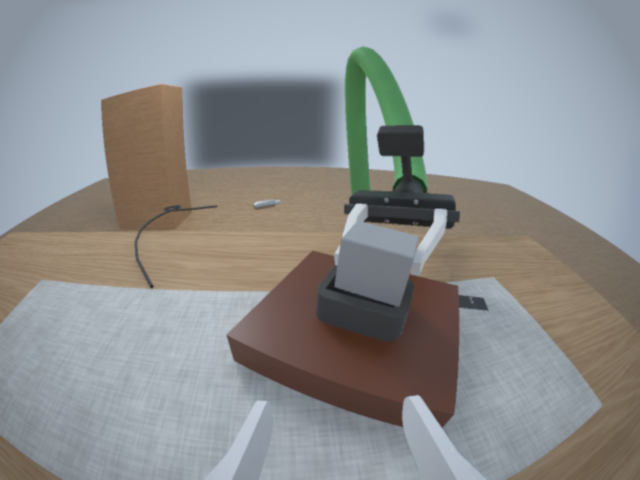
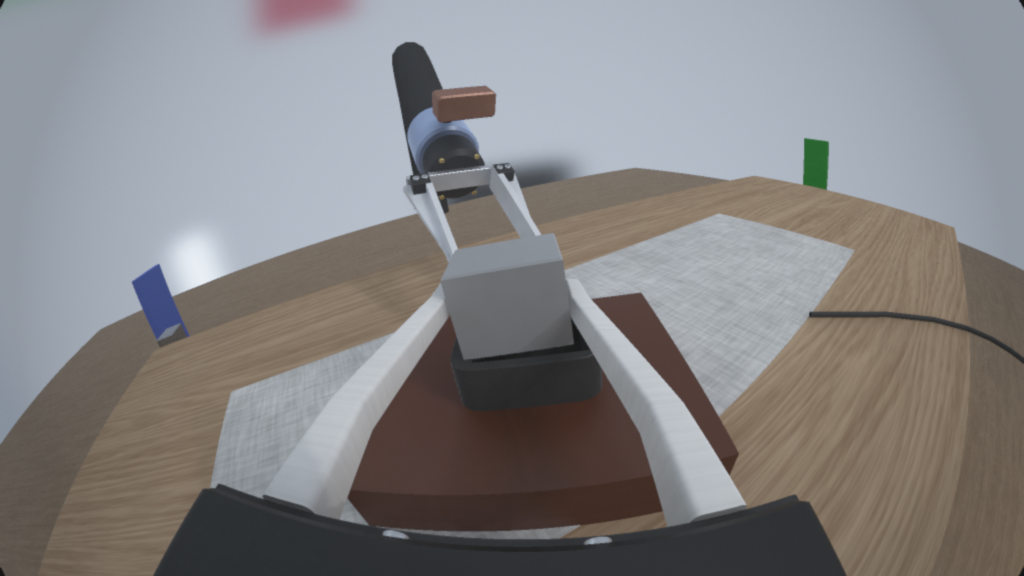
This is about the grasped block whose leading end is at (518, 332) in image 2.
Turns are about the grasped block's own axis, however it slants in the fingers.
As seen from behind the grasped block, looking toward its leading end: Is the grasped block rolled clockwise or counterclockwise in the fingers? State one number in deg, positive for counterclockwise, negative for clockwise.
0
